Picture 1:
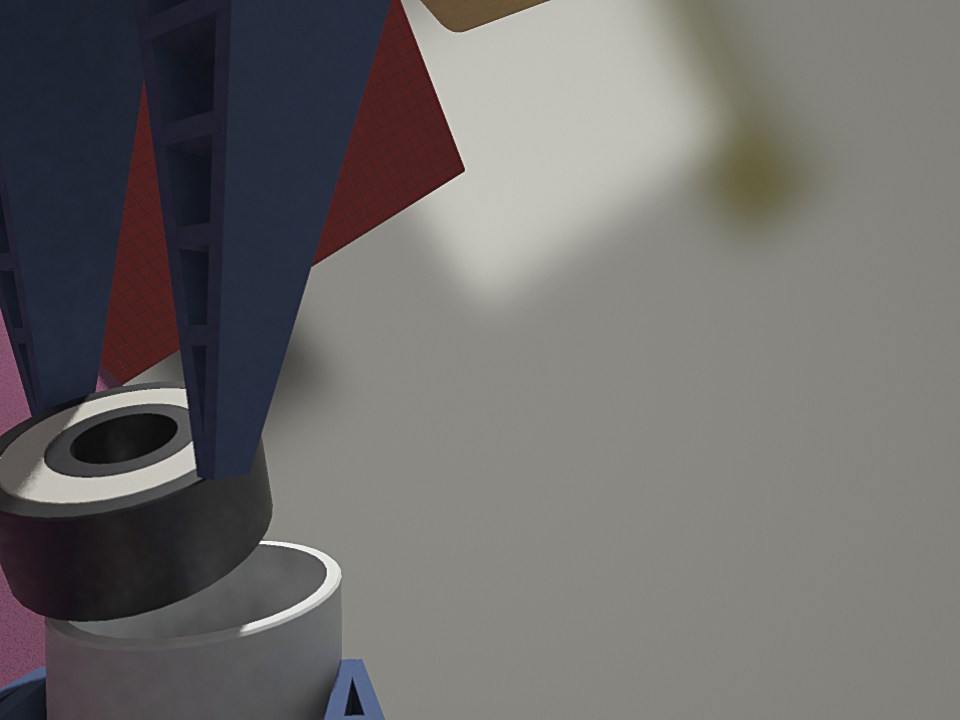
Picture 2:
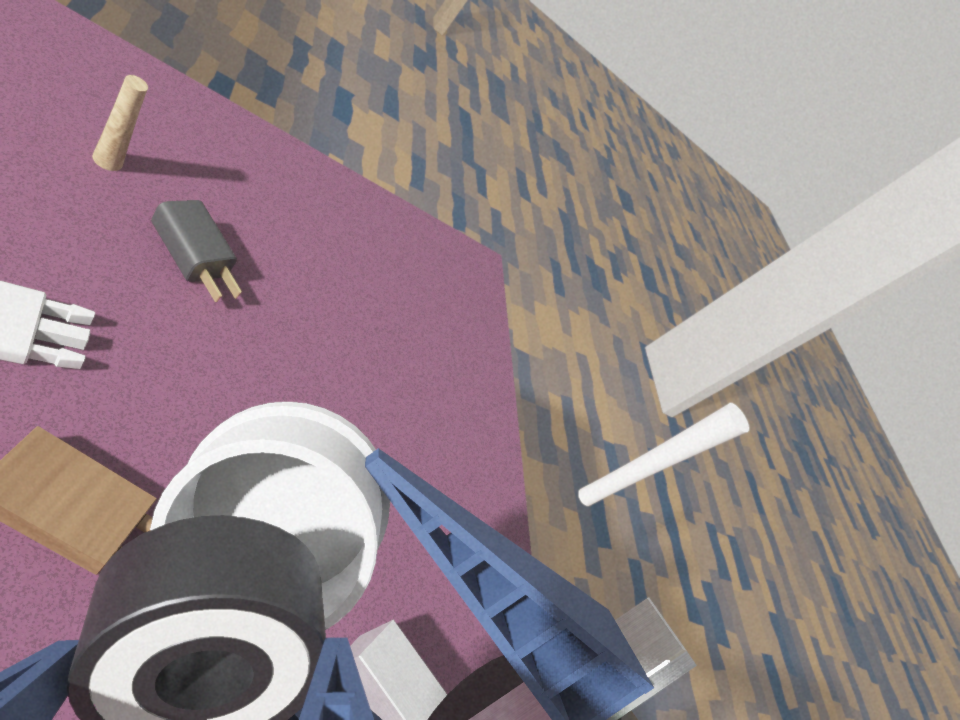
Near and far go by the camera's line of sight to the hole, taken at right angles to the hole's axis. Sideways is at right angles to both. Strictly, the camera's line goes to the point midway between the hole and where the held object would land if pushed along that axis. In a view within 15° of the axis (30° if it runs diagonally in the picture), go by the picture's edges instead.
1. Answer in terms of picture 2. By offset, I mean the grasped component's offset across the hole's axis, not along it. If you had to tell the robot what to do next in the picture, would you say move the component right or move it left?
I'd say move it right.

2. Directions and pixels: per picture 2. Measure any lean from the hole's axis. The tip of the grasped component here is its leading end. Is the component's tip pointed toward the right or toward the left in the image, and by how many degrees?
Toward the left, 19°

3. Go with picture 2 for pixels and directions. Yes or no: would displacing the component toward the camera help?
Yes

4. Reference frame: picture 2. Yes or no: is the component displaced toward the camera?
No

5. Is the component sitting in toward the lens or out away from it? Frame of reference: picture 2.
out

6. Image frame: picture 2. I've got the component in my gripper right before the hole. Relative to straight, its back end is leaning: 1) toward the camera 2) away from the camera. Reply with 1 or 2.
2

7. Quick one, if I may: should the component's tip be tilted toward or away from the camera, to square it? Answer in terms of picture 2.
Away
